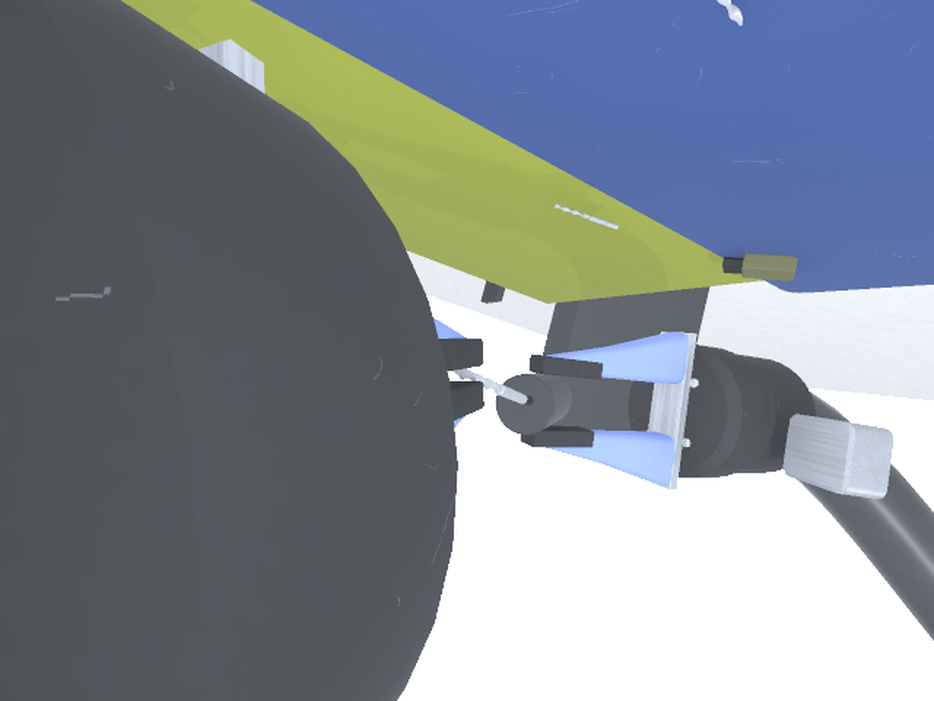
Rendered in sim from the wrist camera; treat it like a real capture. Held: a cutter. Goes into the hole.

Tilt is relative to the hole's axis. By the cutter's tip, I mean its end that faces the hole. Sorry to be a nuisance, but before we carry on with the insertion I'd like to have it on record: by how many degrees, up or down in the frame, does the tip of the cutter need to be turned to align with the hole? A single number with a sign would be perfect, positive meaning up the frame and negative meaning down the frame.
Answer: +11°

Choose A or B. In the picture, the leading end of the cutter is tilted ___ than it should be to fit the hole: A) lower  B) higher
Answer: A

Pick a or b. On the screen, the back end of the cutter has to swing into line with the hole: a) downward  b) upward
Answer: a

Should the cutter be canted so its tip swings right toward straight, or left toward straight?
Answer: Left

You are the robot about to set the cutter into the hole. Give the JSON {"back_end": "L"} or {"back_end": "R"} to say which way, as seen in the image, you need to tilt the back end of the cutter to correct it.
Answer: {"back_end": "R"}

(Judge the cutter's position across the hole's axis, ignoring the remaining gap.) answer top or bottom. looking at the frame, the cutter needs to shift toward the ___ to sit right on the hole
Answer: bottom
